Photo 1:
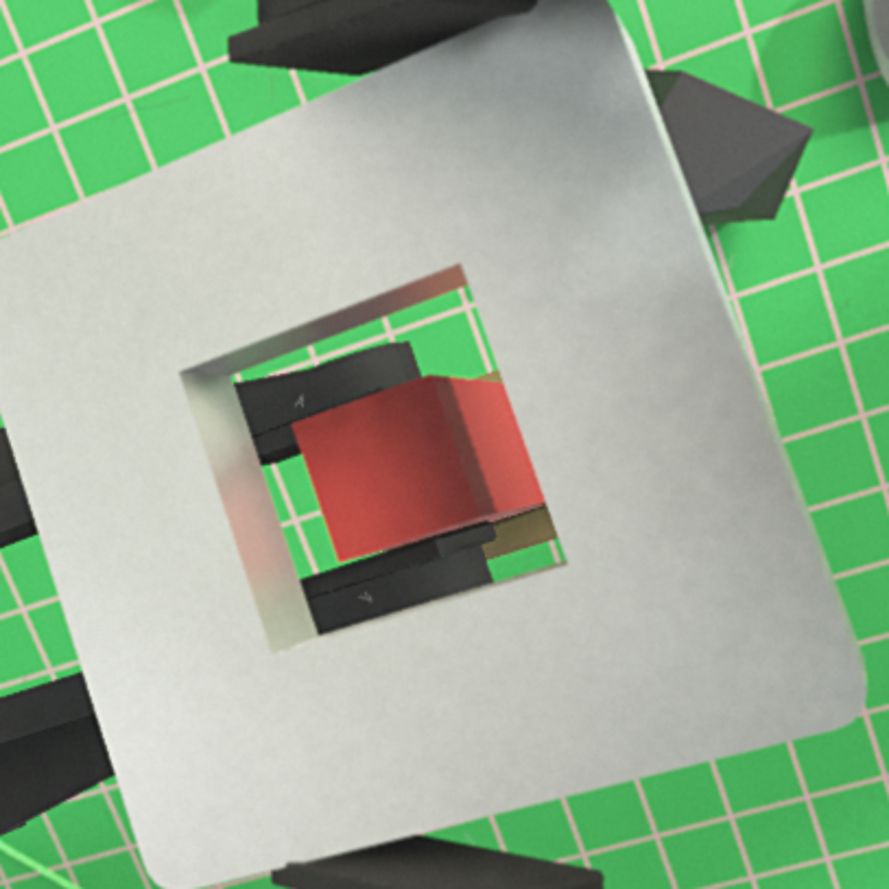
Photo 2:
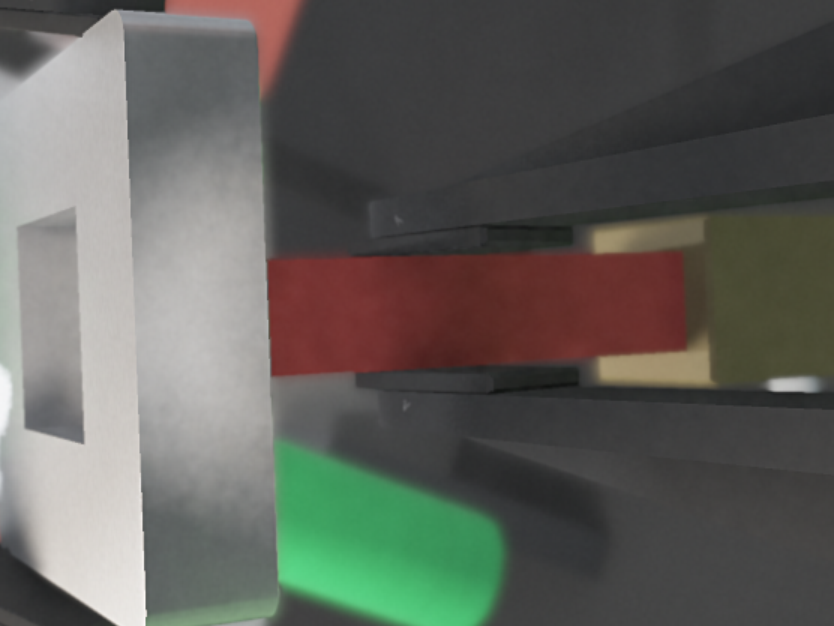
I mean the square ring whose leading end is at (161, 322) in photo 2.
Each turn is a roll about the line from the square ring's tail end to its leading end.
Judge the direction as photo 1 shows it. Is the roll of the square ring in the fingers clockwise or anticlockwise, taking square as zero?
anticlockwise
